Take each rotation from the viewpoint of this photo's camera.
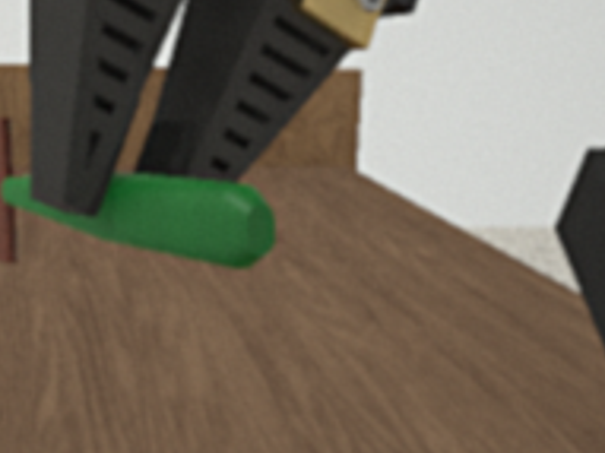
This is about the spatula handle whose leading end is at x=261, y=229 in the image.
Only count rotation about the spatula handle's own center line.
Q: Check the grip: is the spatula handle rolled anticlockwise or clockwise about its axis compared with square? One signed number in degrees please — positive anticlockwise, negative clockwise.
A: 27

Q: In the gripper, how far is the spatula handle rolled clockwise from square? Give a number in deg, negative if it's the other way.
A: -27
